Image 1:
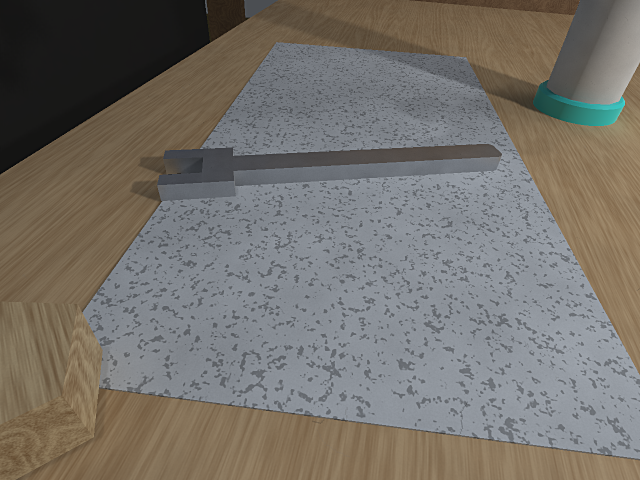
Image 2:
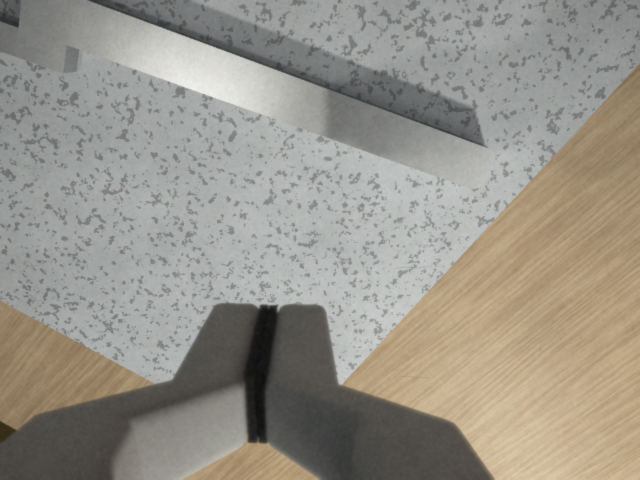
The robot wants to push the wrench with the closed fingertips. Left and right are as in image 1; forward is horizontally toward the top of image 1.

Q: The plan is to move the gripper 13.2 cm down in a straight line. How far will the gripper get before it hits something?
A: All the way
